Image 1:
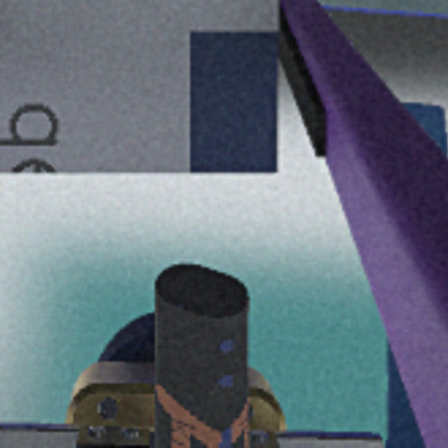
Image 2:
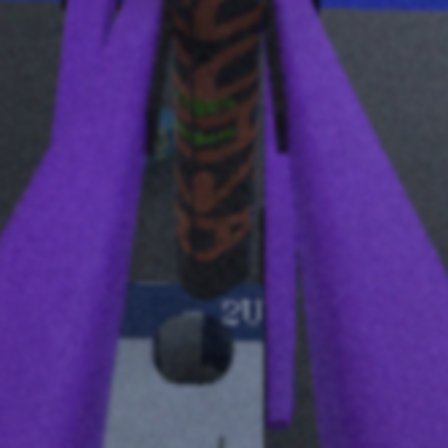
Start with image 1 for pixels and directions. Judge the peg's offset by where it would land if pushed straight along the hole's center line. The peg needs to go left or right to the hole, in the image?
Left

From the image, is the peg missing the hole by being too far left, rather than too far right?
No

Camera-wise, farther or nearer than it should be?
Nearer
